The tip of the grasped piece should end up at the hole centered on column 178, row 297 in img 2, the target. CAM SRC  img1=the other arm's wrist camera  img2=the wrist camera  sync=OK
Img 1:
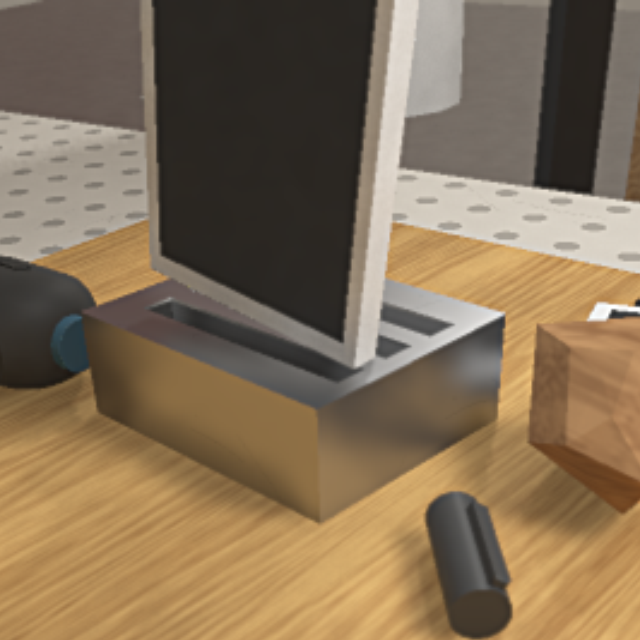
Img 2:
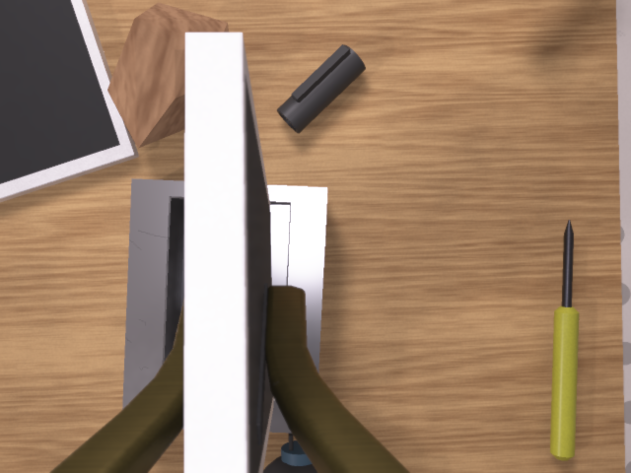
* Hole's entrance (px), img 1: (338, 296)
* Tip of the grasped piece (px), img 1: (256, 311)
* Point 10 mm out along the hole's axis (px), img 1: (337, 258)
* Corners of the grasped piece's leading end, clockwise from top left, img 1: (150, 269), (171, 260), (374, 358), (354, 370)
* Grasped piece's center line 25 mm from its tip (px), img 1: (260, 208)
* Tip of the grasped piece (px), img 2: (261, 303)
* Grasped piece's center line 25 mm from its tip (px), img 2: (257, 301)
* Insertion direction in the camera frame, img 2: [-0.03, -0.02, 1.00]
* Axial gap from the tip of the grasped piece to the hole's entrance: 4.9 mm
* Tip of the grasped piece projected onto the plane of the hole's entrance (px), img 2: (262, 301)
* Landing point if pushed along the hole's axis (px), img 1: (257, 331)
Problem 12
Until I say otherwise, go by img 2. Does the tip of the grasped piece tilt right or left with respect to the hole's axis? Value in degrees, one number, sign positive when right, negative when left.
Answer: -0.8
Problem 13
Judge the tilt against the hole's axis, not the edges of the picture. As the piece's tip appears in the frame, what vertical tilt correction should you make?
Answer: Tip tilted up
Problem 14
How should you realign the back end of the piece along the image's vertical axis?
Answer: Tilt it down
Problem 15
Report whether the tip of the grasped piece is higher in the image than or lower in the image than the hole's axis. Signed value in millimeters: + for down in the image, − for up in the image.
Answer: 1.5
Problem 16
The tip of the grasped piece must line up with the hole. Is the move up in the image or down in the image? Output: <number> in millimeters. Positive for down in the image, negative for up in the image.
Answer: -1.5
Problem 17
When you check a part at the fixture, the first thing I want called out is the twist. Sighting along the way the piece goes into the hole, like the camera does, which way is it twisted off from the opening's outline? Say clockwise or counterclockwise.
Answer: counterclockwise
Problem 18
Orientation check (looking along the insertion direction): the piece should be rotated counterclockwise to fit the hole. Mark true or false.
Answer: False
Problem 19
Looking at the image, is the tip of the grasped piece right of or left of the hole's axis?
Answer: Right
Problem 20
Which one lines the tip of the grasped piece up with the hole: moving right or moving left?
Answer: Left
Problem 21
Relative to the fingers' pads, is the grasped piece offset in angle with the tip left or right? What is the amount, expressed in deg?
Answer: 1.0° left
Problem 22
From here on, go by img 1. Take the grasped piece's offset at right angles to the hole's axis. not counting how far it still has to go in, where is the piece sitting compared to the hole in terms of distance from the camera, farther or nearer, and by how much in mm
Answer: nearer, 19.3 mm
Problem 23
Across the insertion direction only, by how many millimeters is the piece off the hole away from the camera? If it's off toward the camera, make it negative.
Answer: -19.3 mm
